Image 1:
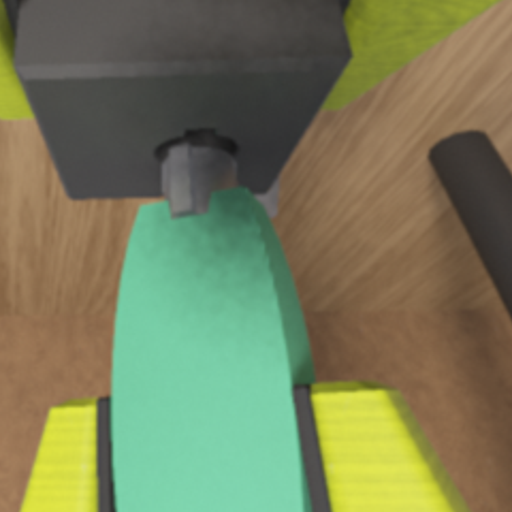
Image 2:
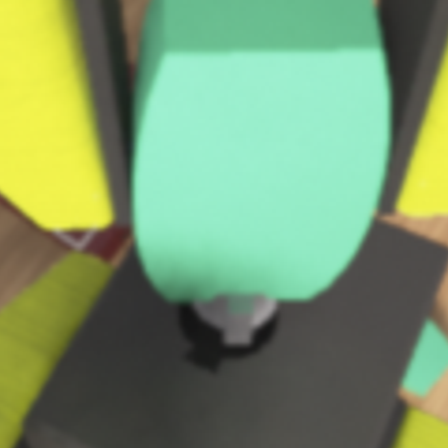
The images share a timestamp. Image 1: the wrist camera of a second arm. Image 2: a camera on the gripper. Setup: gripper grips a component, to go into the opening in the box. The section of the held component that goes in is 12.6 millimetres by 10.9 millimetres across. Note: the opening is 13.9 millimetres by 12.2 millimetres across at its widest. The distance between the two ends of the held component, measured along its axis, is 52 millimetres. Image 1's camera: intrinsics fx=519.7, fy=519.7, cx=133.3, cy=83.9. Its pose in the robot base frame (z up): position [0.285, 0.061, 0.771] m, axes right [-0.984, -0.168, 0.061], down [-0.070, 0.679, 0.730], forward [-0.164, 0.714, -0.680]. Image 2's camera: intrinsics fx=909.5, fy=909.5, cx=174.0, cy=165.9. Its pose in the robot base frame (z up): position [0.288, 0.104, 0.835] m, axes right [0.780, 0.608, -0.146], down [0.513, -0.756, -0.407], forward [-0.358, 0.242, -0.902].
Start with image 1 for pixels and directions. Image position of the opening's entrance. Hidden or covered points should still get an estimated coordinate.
[196, 152]
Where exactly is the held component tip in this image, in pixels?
[198, 162]
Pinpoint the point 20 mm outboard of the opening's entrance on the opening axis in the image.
[209, 297]
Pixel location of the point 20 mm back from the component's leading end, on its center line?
[208, 303]
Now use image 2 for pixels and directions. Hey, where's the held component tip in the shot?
[233, 290]
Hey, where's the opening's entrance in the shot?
[228, 310]
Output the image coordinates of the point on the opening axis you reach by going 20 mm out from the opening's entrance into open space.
[235, 228]
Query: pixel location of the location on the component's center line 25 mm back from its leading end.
[246, 187]
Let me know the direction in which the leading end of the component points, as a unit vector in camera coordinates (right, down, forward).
[0.00, 0.52, 0.85]
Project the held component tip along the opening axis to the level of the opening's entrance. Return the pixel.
[233, 291]
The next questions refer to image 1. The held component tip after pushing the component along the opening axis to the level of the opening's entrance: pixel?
[198, 159]
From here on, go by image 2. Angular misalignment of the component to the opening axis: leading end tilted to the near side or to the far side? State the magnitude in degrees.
3° to the far side
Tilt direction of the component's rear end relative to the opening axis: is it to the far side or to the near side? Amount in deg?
3° to the near side
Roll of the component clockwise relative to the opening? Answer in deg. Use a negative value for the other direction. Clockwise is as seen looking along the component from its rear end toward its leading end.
-28
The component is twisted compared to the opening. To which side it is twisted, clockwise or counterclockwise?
Counterclockwise
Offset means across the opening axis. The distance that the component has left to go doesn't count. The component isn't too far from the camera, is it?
Yes, it is.
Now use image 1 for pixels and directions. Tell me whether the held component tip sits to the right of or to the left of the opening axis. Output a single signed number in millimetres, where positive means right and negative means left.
0.2
